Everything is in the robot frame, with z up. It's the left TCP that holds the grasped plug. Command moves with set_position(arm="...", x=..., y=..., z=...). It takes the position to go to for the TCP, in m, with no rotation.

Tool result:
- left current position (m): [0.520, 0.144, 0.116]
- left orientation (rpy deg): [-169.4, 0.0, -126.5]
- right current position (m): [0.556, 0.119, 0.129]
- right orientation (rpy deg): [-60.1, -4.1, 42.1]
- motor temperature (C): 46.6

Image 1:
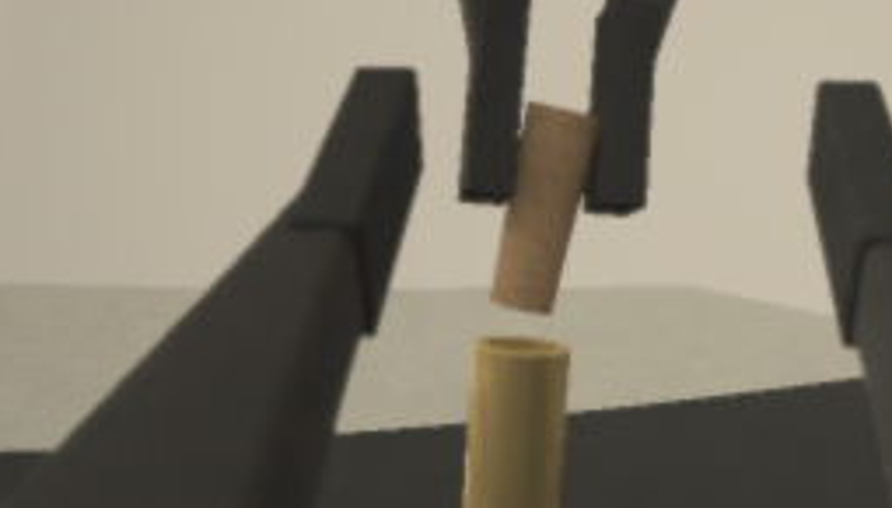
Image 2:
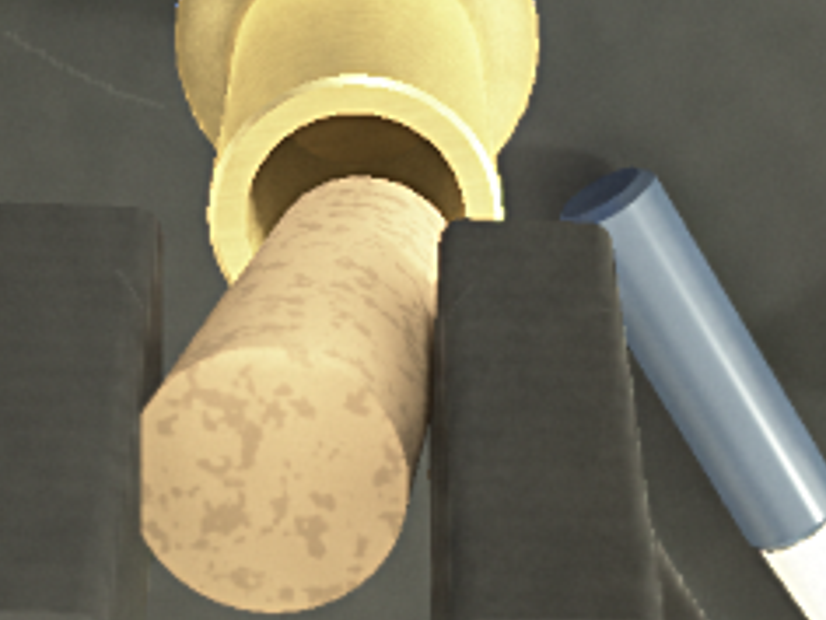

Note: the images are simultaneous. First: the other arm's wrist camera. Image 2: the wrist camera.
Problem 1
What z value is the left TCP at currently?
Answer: 0.116 m
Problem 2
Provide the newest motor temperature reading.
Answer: 46.6 C
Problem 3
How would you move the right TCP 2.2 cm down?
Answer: set_position(arm="right", x=0.556, y=0.119, z=0.107)
